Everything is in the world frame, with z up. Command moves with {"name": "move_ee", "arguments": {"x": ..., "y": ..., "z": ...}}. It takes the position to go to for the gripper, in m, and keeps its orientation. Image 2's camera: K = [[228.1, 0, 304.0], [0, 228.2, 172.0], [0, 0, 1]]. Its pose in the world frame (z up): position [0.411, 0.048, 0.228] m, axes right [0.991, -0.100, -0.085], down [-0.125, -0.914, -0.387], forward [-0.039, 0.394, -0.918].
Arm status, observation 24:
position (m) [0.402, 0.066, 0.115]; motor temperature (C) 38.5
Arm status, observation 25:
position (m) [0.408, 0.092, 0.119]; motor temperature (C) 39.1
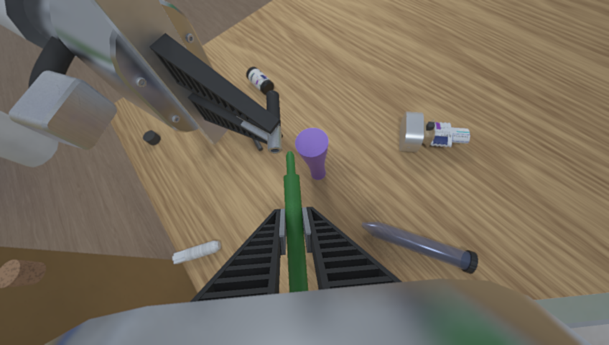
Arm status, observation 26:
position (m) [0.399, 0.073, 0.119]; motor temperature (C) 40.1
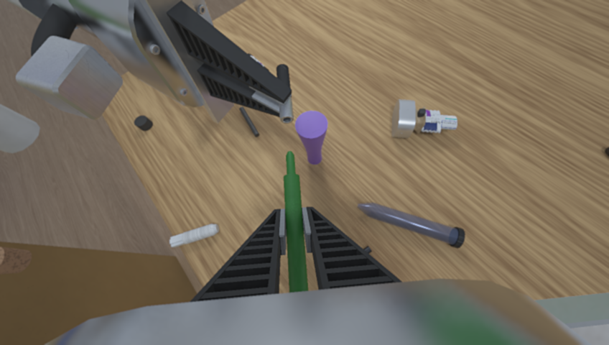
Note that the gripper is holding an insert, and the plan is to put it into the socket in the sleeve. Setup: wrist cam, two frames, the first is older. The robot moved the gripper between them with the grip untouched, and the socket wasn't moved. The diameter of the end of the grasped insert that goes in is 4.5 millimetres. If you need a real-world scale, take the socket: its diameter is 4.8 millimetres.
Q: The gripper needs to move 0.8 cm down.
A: {"name": "move_ee", "arguments": {"x": 0.399, "y": 0.073, "z": 0.111}}
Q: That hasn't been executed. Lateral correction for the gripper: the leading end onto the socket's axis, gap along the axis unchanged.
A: {"name": "move_ee", "arguments": {"x": 0.399, "y": 0.073, "z": 0.114}}
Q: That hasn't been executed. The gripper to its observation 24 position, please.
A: {"name": "move_ee", "arguments": {"x": 0.402, "y": 0.066, "z": 0.115}}
